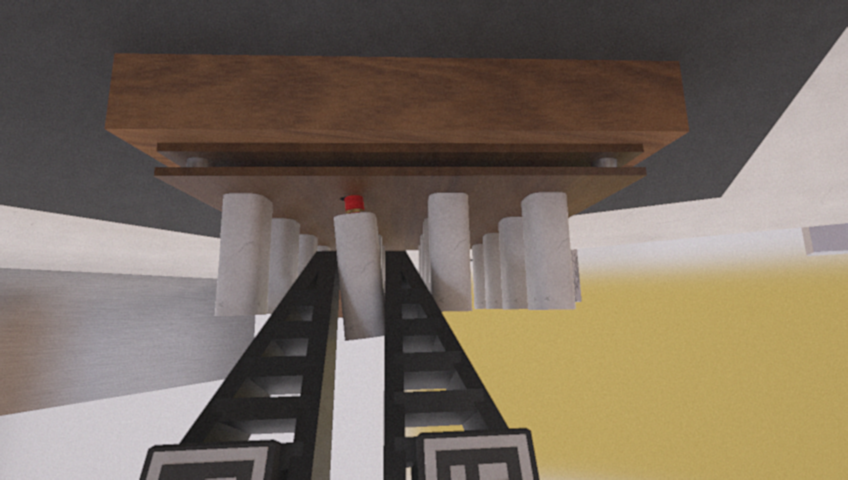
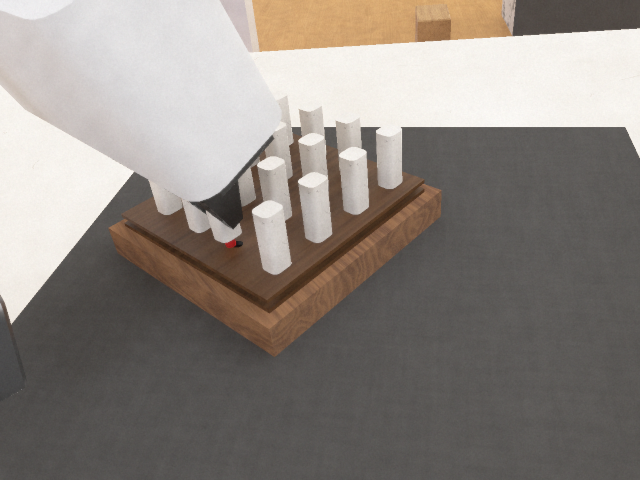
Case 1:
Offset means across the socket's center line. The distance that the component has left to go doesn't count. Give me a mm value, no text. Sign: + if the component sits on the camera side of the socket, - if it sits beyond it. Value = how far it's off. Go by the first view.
2.4
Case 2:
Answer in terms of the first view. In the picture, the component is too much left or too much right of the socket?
Too much right
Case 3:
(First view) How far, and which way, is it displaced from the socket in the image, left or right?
1.0 mm right
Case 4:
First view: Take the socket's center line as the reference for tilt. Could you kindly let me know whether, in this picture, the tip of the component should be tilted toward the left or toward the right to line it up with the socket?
The tip should be tilted toward the right.
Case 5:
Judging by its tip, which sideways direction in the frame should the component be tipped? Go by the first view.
Right
